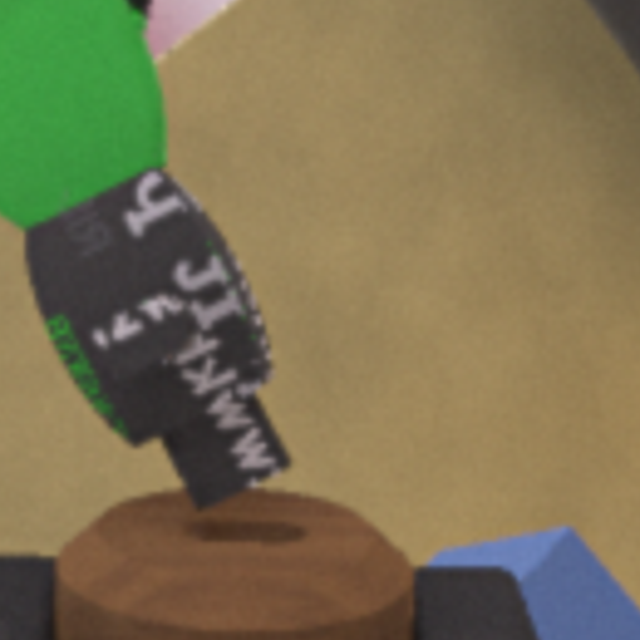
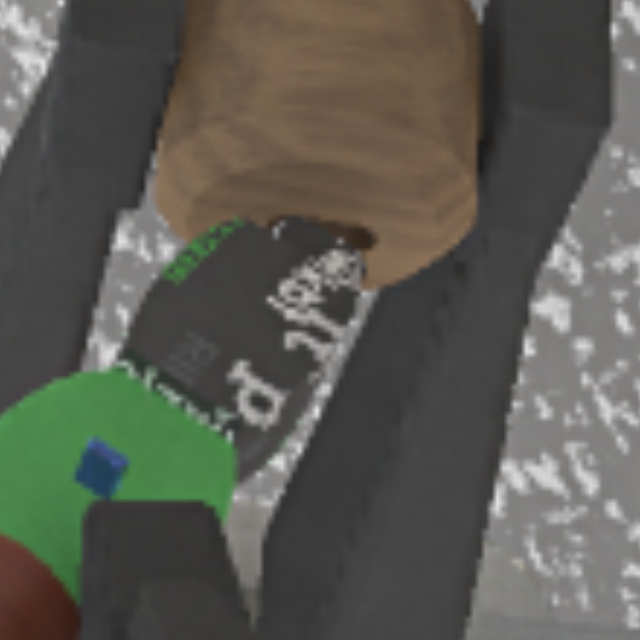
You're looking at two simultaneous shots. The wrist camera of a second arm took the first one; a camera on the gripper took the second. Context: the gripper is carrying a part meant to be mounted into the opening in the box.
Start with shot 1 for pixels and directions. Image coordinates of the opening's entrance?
(244, 531)
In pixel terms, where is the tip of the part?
(245, 488)
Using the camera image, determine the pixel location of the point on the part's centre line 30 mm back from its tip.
(18, 42)
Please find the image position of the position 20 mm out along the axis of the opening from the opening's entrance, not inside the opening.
(252, 201)
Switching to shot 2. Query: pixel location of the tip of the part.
(324, 247)
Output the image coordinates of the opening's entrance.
(320, 235)
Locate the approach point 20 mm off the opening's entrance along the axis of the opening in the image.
(302, 511)
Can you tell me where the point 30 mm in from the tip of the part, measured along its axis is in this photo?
(67, 528)
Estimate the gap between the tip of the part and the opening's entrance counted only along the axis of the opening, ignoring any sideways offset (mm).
2.1 mm
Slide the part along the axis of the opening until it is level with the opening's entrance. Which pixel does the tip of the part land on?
(326, 220)
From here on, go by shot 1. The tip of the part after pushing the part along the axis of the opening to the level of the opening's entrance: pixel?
(245, 521)
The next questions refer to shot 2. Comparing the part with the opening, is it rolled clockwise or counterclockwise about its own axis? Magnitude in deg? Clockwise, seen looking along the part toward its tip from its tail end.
Clockwise, 2.9°
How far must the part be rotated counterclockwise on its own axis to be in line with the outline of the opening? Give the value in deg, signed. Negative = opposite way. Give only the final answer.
2.9
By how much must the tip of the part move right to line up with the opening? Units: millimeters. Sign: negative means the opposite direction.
-0.3
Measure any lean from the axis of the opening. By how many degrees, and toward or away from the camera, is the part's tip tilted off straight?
19.7 degrees, away from the camera.
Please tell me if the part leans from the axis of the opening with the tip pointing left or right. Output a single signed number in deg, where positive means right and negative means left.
25.9
